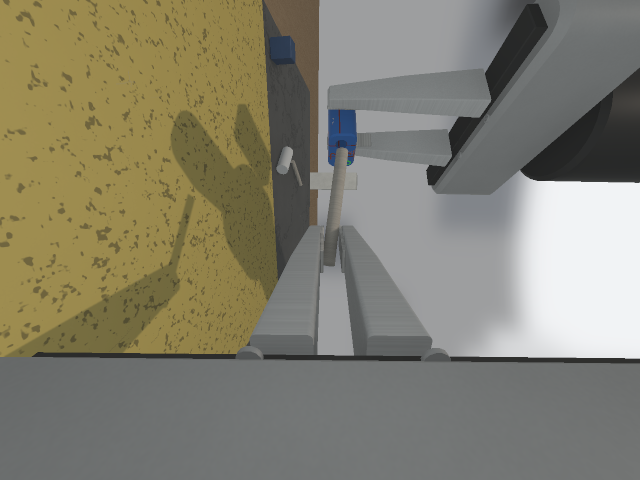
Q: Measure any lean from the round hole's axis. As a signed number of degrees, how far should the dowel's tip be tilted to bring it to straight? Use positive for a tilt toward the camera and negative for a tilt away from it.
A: -3°
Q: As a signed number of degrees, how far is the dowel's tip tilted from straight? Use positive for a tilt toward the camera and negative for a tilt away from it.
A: +3°
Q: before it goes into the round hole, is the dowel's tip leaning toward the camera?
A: yes
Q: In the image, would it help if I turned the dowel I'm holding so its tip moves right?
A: No
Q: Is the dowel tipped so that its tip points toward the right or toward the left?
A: Its tip points toward the right.
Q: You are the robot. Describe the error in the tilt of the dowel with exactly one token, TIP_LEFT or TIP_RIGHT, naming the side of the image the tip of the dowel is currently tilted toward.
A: TIP_RIGHT
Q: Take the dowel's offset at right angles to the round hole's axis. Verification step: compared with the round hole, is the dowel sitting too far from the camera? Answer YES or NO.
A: NO
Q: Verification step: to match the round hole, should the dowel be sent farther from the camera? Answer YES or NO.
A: YES
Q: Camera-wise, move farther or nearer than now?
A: Farther
